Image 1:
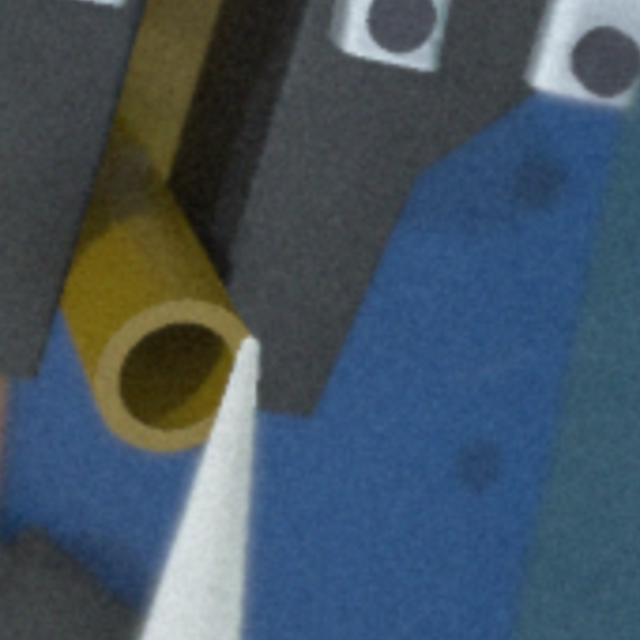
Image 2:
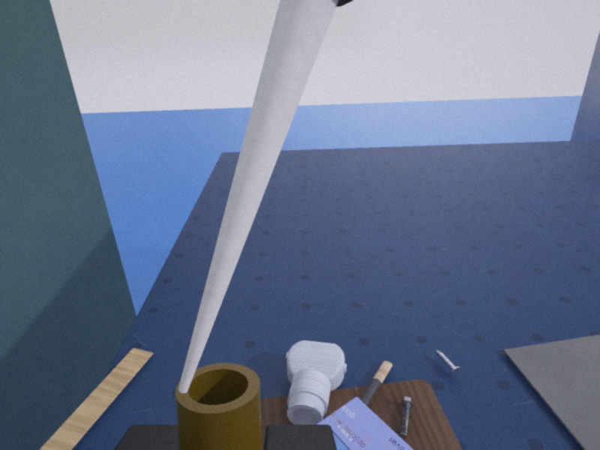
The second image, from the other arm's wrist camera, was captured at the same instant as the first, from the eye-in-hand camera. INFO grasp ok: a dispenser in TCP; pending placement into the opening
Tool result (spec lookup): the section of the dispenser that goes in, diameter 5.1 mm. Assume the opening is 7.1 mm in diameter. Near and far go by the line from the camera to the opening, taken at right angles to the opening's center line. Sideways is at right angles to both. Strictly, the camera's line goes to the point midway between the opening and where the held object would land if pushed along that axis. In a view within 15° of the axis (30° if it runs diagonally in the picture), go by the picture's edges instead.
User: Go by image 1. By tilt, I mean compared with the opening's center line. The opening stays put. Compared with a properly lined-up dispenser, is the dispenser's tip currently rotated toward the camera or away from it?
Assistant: The tip is rotated 12° away from the camera.
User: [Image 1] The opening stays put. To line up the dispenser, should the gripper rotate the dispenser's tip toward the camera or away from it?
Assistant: Rotate the tip 12° toward the camera.
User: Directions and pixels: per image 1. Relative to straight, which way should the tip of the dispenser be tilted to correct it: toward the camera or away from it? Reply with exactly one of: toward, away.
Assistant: toward
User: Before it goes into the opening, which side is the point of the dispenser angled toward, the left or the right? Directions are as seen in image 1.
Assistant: It's angled toward the right.
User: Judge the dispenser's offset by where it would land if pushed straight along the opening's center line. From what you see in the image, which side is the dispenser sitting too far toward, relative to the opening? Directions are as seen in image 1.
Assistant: The right
